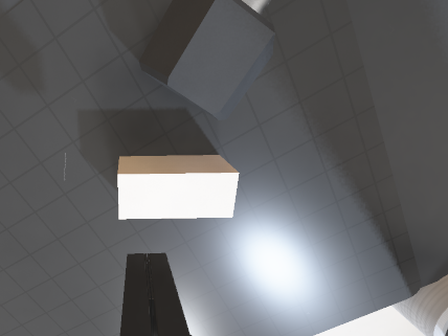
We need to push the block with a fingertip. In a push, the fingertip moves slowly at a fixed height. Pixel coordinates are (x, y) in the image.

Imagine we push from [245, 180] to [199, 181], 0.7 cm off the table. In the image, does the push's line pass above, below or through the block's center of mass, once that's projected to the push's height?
Through it

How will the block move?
It slides along with almost no turn.
